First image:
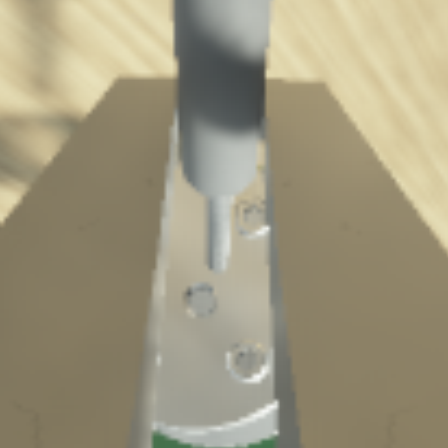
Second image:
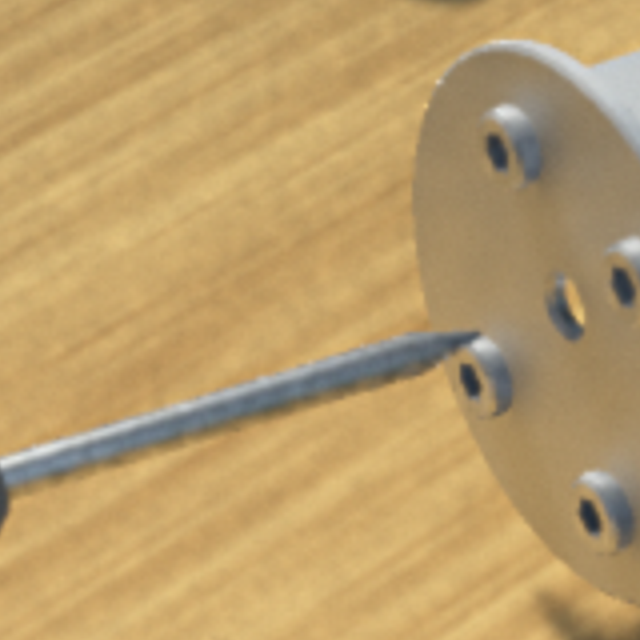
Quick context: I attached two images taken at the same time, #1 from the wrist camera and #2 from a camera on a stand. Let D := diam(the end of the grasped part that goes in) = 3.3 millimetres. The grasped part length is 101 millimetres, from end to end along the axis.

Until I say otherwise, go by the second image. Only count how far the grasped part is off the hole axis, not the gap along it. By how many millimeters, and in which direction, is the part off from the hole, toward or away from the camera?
4.6 mm away from the camera
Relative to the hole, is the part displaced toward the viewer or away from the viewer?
Away from the viewer
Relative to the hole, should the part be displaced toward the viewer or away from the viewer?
Toward the viewer
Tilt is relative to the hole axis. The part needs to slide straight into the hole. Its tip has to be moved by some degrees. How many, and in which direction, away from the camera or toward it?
9 degrees, away from the camera.
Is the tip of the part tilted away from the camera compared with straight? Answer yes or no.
no
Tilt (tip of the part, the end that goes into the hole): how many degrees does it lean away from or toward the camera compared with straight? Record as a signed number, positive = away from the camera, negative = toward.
-9°
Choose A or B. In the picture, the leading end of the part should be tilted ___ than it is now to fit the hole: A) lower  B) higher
B
